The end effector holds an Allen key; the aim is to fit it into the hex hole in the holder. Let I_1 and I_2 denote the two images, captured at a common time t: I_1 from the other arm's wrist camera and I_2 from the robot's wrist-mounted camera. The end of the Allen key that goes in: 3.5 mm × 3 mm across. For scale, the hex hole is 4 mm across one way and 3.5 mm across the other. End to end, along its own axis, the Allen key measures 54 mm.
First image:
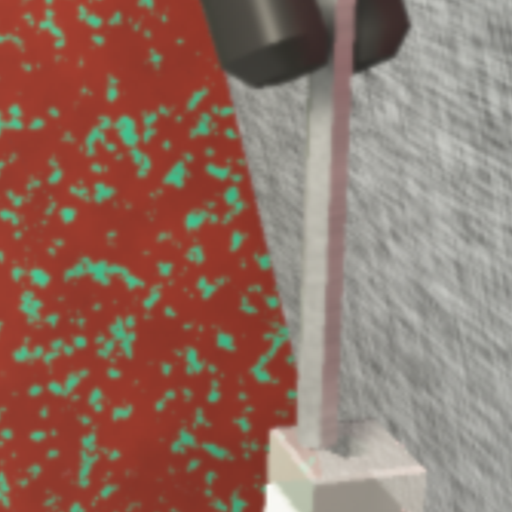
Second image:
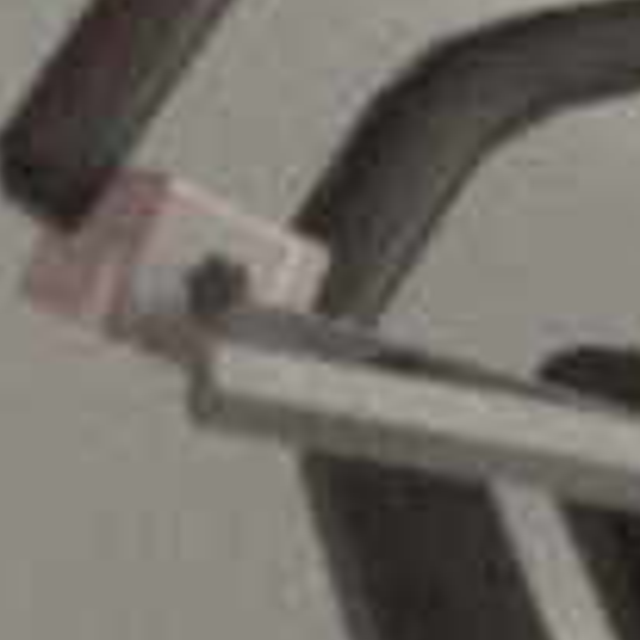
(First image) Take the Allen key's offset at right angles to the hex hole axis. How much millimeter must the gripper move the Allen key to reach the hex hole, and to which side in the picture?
2 mm to the right
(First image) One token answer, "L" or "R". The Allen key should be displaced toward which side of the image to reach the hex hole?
R
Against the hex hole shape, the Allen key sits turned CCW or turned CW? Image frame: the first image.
CCW
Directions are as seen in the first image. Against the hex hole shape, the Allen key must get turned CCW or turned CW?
CW
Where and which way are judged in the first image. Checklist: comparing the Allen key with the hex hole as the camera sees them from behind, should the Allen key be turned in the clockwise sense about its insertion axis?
Yes
